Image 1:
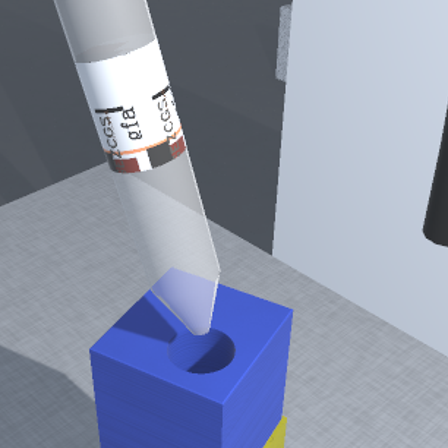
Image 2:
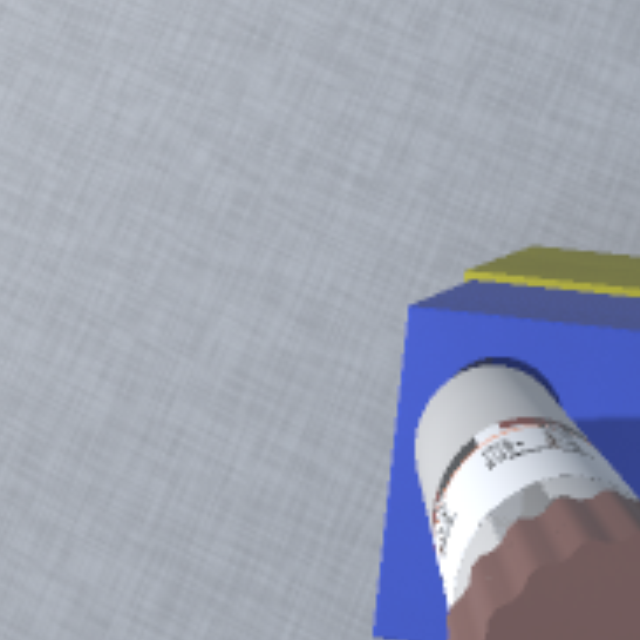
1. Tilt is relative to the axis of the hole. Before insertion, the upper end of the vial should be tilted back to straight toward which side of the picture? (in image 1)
Right
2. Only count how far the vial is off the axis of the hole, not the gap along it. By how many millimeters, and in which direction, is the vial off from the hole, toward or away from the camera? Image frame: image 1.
3.9 mm toward the camera
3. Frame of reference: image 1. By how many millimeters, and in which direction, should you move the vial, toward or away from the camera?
3.9 mm away from the camera
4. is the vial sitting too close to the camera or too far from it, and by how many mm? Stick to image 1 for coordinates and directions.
too close to the camera, 3.9 mm
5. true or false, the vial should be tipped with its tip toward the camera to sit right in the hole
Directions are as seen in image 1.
false
